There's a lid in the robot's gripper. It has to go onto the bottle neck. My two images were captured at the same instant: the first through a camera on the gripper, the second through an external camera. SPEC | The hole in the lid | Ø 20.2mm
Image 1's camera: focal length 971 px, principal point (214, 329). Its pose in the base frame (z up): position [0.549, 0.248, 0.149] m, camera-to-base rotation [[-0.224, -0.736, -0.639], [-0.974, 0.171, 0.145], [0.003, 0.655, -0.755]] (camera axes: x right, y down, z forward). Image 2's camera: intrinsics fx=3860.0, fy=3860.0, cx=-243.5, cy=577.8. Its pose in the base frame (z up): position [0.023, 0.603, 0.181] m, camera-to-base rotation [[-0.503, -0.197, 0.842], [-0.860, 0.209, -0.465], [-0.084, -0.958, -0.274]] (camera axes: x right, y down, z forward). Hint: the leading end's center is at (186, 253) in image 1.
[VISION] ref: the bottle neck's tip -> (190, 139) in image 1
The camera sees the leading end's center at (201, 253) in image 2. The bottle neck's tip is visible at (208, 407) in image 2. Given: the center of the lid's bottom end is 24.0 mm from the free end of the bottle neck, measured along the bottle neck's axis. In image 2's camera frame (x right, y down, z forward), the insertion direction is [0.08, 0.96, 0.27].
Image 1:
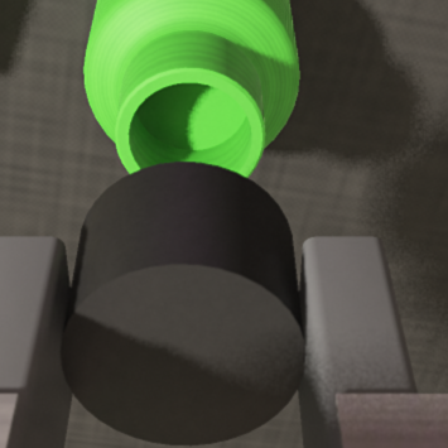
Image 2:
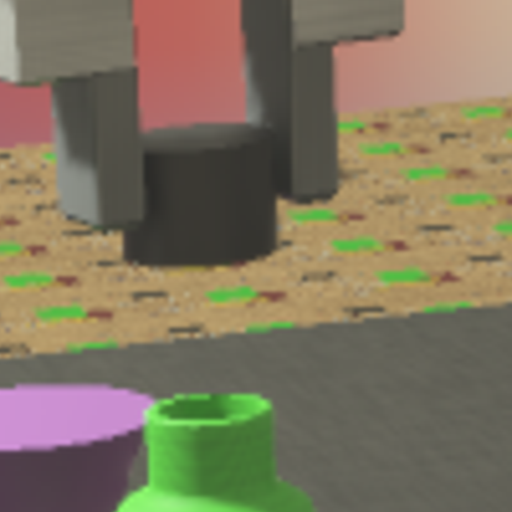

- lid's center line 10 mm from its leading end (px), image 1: (184, 311)
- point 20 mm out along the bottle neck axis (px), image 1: (187, 229)
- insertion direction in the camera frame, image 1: [0.00, -0.66, 0.76]
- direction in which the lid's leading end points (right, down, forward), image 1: [0.00, -0.65, 0.76]
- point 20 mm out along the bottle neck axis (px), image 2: (201, 279)
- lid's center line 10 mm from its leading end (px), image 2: (197, 187)
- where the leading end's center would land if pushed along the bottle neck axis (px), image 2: (209, 408)
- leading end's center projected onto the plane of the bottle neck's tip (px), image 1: (190, 141)
